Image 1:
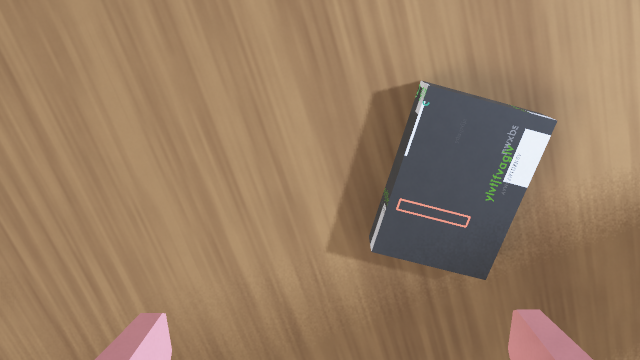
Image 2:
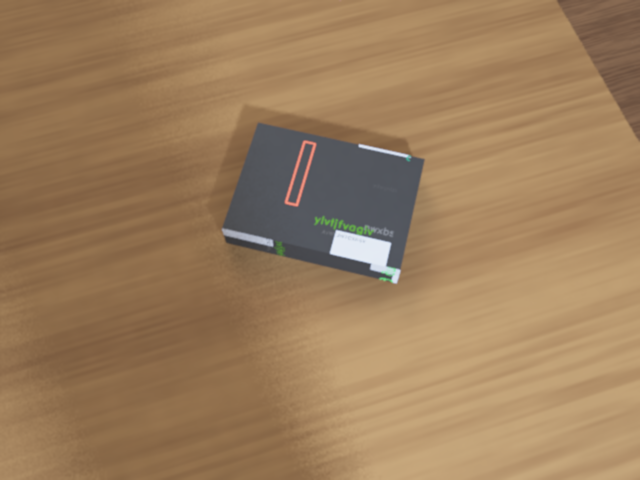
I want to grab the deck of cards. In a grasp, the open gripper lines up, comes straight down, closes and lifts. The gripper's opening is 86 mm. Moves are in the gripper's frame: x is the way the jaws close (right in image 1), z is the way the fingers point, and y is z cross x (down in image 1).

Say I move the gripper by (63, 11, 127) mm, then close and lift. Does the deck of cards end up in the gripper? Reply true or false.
true
